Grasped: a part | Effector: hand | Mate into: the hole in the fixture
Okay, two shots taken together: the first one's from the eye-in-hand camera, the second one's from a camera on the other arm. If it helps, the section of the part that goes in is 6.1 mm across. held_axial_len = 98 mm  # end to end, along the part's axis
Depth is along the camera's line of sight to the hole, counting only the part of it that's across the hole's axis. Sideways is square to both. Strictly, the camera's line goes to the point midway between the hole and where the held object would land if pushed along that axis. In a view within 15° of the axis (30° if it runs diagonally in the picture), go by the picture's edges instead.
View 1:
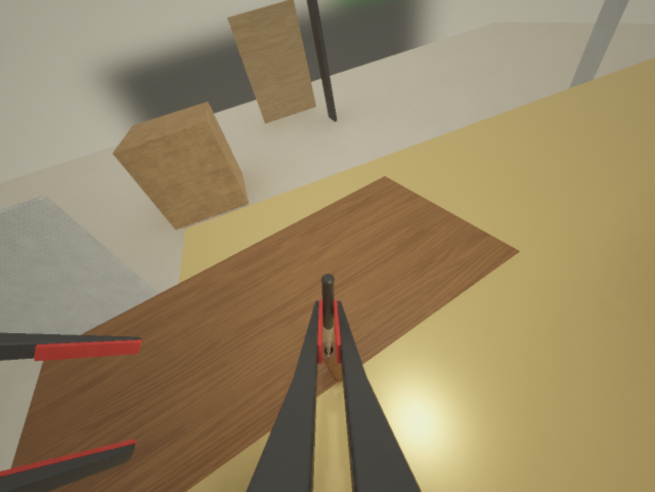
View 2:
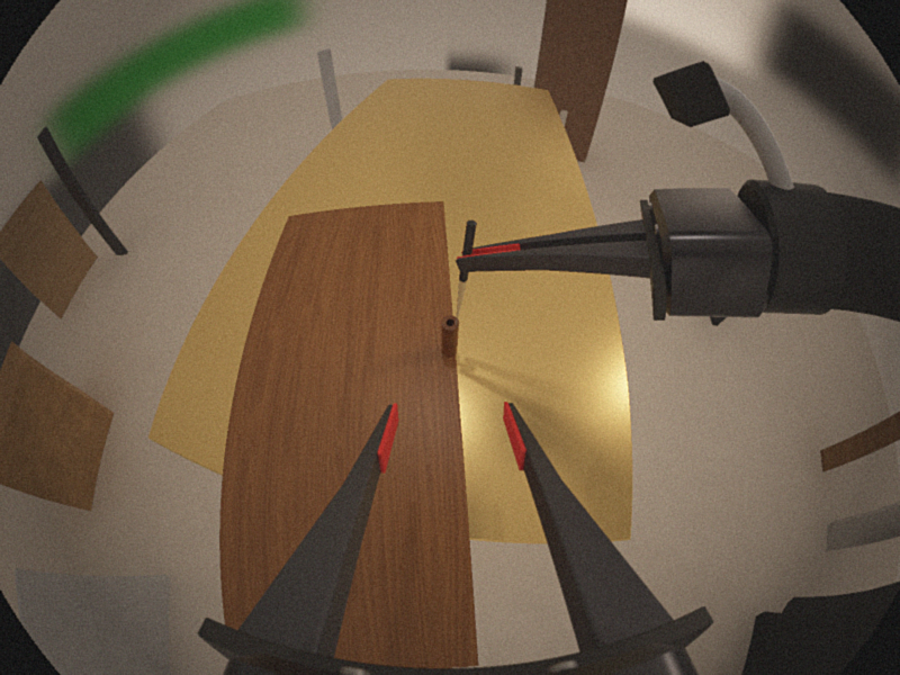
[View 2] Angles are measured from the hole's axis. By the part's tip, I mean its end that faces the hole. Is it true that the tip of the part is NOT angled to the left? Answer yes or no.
no
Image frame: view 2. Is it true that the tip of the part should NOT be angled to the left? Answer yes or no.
yes
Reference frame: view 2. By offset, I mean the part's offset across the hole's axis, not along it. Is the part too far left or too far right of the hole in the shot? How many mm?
Right, 5 mm
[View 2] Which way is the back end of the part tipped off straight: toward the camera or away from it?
The back end is tipped away from the camera.
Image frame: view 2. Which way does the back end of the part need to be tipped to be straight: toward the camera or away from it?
The back end needs to be tipped toward the camera.
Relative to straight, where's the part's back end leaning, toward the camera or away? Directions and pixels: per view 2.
It's leaning away from the camera.
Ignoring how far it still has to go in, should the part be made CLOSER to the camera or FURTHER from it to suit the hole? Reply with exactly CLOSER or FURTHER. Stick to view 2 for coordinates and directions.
FURTHER
